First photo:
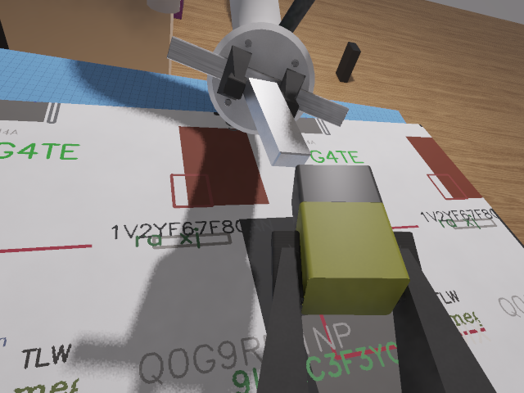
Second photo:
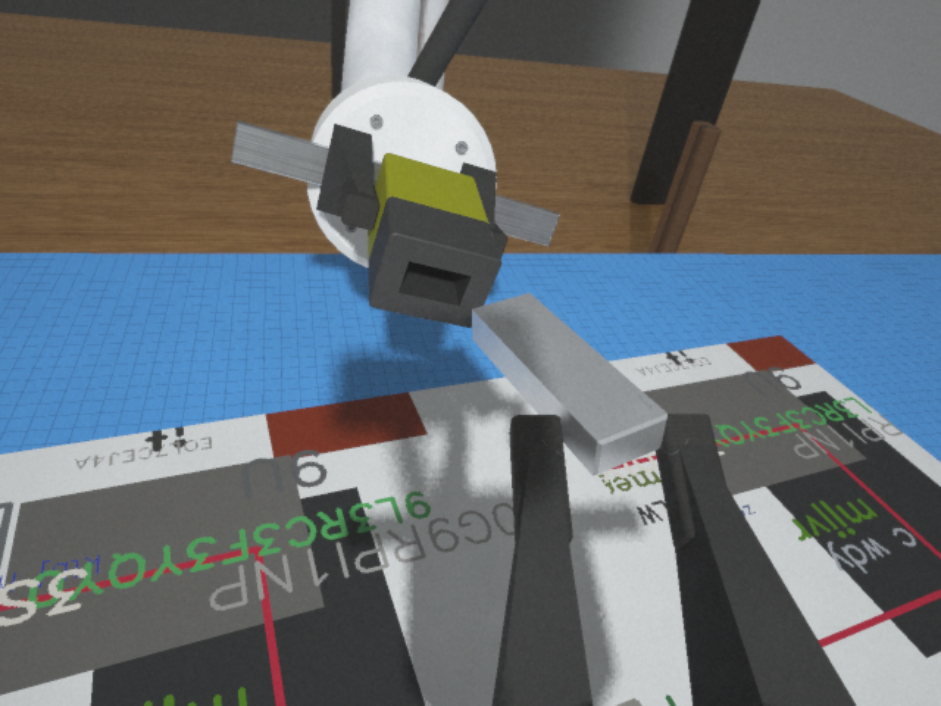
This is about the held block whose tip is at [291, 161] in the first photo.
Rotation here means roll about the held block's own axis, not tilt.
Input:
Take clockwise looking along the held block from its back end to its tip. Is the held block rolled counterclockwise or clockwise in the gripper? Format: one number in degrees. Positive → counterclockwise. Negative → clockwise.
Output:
2
